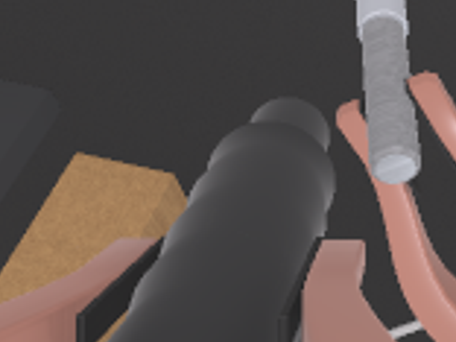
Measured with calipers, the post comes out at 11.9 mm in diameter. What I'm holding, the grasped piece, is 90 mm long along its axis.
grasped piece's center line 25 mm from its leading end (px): (268, 187)
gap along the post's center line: 5.1 mm

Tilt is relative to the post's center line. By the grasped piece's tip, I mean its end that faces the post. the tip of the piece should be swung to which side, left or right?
left

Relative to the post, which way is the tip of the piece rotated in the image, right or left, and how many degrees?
Right, 6.1 degrees
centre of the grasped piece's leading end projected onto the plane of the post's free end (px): (289, 118)
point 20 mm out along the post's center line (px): (401, 238)
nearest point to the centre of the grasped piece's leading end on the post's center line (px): (397, 185)

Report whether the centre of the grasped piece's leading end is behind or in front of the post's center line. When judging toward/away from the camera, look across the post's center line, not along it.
in front

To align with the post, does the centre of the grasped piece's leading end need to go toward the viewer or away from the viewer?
away
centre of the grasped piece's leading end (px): (289, 134)
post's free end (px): (395, 169)

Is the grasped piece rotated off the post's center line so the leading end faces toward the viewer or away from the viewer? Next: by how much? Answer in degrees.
20.5° away
